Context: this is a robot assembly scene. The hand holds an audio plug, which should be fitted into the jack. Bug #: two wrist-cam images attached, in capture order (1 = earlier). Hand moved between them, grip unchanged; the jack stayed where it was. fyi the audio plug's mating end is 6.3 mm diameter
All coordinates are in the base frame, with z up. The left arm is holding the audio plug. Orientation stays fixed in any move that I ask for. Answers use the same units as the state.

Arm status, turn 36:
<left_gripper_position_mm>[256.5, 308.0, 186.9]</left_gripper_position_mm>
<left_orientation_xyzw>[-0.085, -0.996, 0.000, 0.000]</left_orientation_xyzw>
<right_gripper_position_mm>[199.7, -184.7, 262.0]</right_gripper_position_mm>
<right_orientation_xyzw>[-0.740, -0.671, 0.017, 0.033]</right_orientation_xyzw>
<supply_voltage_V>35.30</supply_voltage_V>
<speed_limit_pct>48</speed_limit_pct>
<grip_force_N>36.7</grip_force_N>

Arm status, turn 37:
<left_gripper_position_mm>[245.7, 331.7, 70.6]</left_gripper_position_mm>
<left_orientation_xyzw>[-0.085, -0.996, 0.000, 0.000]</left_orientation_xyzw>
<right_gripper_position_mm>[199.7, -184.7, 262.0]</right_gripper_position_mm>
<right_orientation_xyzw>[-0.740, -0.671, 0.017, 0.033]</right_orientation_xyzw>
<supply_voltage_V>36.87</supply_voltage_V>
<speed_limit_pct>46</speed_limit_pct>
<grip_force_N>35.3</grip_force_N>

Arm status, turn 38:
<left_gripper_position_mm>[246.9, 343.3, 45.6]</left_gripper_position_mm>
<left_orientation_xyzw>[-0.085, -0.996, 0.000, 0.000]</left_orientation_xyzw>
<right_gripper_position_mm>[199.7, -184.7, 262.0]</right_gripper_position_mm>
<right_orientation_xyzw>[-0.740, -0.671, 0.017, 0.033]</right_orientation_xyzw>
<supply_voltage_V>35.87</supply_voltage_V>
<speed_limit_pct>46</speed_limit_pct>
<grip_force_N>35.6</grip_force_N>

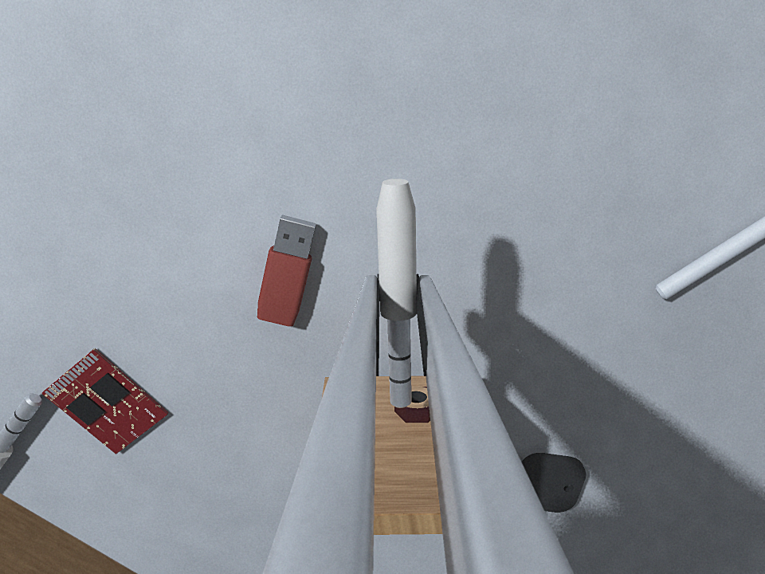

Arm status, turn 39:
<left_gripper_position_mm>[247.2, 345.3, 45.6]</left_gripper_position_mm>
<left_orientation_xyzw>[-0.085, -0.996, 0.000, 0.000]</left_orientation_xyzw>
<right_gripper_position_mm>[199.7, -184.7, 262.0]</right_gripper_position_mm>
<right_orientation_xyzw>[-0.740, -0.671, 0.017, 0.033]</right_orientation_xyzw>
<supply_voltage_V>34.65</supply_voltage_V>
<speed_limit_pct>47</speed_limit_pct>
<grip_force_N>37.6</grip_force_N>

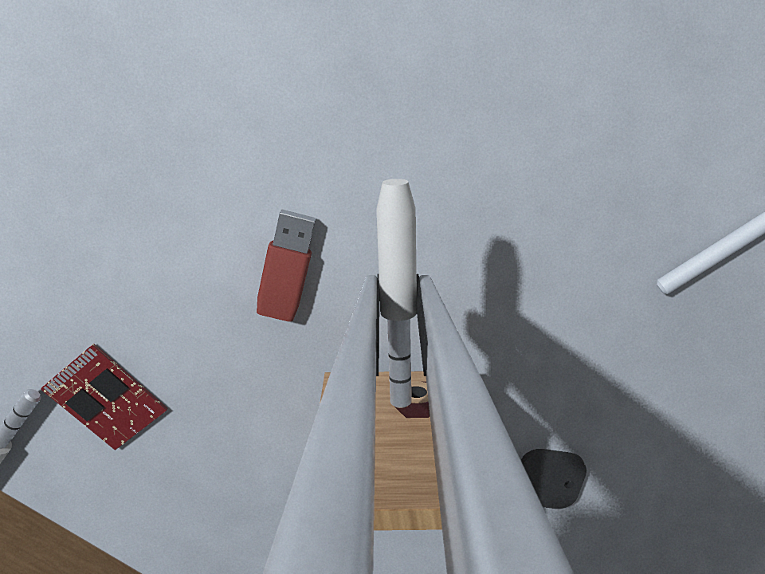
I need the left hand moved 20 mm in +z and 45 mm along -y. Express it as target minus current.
[0.0, -45.0, 20.0]
